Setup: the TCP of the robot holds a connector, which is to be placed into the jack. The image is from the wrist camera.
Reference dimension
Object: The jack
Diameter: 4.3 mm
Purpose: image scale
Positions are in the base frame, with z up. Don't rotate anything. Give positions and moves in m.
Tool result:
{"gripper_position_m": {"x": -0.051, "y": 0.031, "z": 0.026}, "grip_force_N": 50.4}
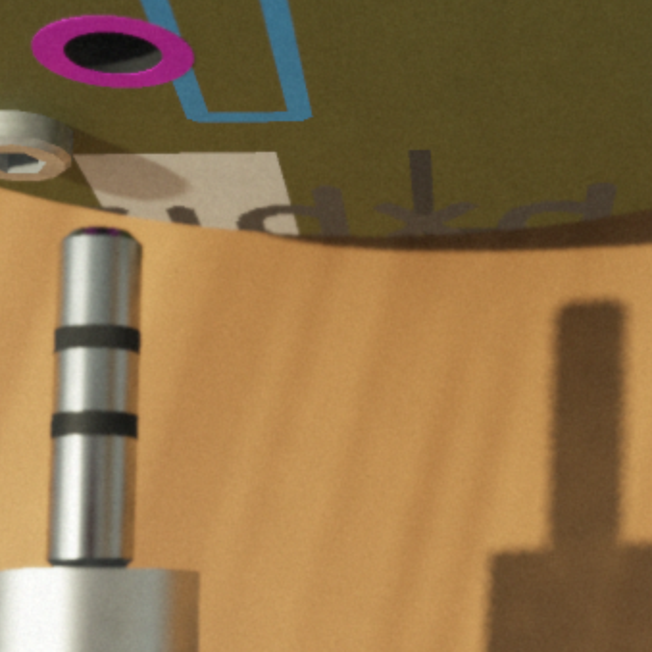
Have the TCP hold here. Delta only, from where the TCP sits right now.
{"x": 0.000, "y": 0.000, "z": 0.000}
